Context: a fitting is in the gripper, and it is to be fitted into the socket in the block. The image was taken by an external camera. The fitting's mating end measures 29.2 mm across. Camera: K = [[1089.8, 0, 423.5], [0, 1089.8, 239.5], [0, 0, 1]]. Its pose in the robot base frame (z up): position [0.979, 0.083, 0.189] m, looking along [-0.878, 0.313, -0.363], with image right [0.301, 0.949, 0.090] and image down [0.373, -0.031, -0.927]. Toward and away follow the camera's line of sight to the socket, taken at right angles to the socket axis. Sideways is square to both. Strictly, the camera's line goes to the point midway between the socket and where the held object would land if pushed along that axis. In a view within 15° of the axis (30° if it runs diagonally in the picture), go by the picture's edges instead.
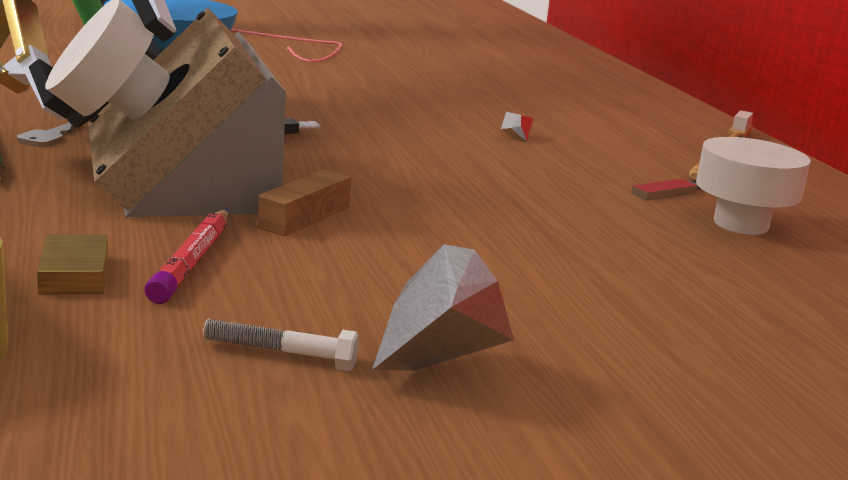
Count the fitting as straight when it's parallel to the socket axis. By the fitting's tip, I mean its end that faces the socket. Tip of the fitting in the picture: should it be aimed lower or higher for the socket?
lower
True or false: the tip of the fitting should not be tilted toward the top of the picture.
True
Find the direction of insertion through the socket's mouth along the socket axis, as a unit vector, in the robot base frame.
[0.00, 0.72, -0.70]
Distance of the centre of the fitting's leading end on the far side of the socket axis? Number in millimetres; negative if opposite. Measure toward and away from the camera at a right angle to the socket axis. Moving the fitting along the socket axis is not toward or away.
2.4
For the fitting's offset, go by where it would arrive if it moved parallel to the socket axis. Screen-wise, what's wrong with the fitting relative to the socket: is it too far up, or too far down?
It's too far down on the screen.
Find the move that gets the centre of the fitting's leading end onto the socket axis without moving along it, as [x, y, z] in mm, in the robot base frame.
[1.2, 6.6, 6.8]
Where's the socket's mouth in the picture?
(167, 85)
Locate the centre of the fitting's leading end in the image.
(151, 96)
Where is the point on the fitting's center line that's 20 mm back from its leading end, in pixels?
(117, 71)
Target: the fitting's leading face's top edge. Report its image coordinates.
(168, 74)
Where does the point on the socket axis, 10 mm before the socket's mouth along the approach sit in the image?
(152, 71)
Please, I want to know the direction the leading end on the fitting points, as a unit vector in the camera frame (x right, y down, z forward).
[0.68, 0.55, 0.49]
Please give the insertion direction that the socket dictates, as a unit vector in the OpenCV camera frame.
[0.62, 0.63, 0.48]
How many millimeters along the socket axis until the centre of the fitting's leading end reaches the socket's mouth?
1.5 mm
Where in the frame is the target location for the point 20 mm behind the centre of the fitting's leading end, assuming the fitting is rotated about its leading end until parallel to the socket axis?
(120, 68)
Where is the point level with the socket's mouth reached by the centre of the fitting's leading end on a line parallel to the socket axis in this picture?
(153, 98)
